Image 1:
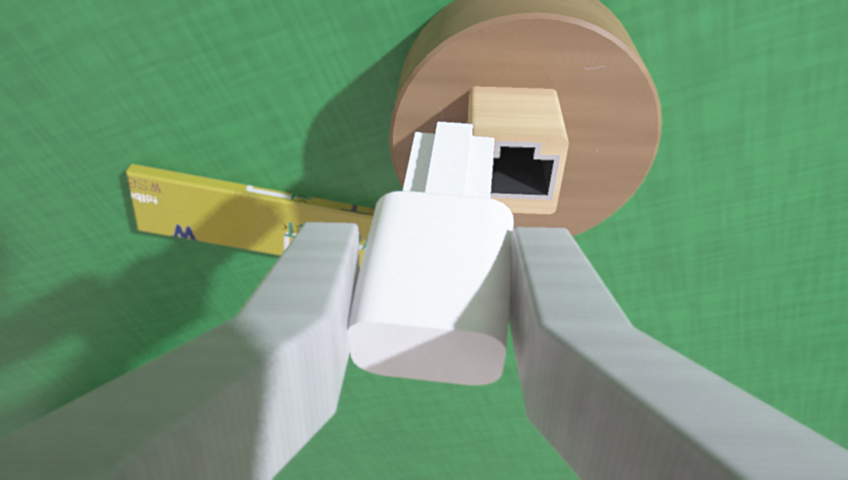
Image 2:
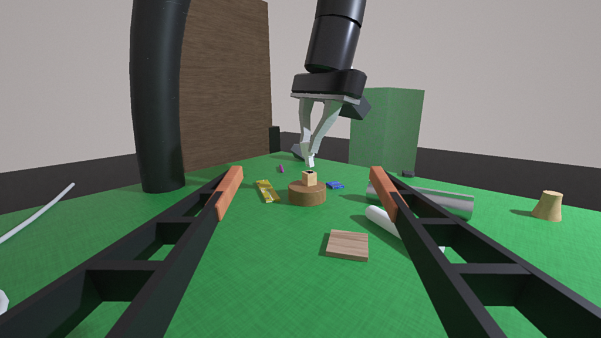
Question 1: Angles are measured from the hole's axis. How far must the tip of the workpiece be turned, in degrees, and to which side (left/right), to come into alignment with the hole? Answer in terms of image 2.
10 degrees, left
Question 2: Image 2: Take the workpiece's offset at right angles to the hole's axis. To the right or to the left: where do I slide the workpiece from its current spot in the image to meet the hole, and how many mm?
To the left, 1.1 mm
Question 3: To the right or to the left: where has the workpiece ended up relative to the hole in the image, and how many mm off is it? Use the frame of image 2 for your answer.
To the right, 1.1 mm
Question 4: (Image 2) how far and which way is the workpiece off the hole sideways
1.1 mm right
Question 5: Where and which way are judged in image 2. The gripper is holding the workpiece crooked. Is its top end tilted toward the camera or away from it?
toward
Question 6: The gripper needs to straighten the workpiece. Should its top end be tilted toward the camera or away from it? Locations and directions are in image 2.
away
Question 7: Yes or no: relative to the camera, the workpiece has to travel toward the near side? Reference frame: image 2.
Yes
